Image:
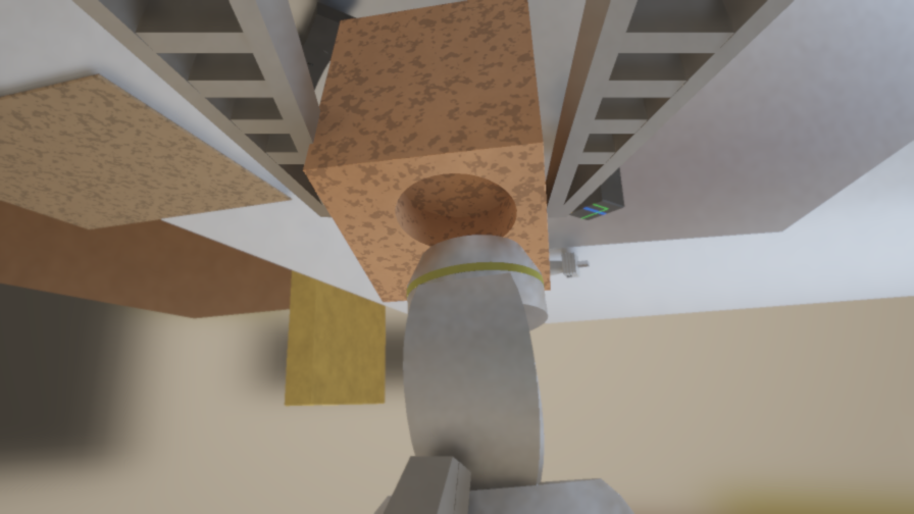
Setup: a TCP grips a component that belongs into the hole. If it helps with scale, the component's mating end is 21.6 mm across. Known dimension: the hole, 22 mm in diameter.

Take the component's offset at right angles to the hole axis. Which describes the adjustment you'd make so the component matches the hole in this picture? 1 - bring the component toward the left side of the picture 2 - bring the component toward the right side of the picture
1

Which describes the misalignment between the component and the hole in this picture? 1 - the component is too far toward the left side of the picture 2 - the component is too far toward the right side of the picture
2

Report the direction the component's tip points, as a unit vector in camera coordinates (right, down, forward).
[-0.08, -0.91, 0.40]

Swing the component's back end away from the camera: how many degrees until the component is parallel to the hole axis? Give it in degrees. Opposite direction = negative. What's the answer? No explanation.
-11

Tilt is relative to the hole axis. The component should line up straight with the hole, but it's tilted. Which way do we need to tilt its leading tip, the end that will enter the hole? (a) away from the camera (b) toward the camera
a

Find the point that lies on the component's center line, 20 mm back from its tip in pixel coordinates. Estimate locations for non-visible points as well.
(483, 381)

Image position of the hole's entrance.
(456, 215)

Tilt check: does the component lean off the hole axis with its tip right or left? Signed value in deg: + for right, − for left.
-5

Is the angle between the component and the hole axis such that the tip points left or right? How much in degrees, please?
5 deg left

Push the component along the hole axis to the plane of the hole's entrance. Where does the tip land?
(471, 204)

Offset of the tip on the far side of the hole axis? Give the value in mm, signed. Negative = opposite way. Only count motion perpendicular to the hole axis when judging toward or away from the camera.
-3.2

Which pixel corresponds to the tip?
(471, 257)

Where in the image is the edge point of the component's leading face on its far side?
(470, 275)
